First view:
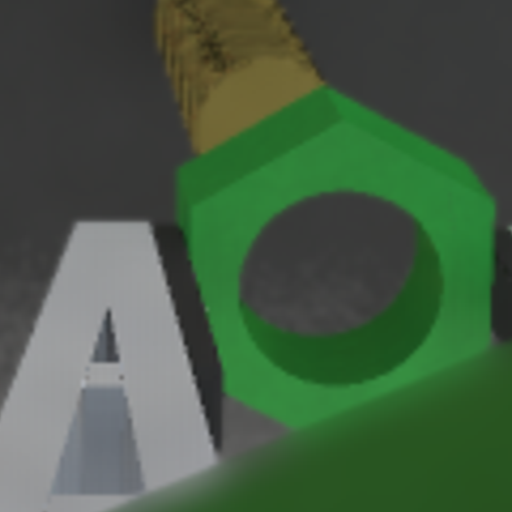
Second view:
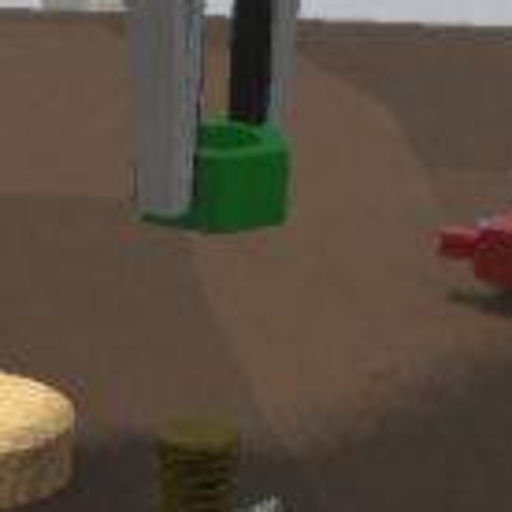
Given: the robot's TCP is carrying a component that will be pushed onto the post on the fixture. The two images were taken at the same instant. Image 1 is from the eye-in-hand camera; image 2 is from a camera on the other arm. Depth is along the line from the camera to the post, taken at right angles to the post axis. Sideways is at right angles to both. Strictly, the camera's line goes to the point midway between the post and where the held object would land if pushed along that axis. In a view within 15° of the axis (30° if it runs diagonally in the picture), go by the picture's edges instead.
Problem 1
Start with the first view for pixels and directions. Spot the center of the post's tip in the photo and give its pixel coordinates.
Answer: (267,130)
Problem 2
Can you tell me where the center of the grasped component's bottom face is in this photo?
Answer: (319,243)
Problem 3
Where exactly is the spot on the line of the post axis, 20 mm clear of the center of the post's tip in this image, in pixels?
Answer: (305,213)
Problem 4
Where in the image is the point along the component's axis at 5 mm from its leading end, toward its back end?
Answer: (331,269)
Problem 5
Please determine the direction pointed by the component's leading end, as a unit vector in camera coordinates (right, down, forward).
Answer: [0.00, -0.26, 0.97]
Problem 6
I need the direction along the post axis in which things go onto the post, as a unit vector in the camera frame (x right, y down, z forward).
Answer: [0.00, -0.26, 0.97]
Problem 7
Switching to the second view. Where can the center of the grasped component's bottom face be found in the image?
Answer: (208,212)
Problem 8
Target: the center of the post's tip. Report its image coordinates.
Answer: (197,431)
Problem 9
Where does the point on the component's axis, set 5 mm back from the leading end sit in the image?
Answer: (210,168)
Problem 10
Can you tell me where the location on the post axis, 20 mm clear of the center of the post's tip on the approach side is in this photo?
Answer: (205,264)
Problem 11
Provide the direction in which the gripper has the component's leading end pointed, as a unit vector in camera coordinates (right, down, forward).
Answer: [-0.07, 0.92, 0.38]
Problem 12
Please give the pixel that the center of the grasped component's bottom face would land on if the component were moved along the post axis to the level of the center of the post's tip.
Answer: (197,431)
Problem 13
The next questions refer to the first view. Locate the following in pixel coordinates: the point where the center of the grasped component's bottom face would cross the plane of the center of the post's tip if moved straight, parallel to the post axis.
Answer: (267,130)
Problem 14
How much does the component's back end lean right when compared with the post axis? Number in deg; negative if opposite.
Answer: 0.0
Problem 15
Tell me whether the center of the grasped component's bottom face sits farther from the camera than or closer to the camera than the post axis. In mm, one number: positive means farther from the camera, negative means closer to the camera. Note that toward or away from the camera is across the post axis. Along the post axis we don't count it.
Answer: 0.0
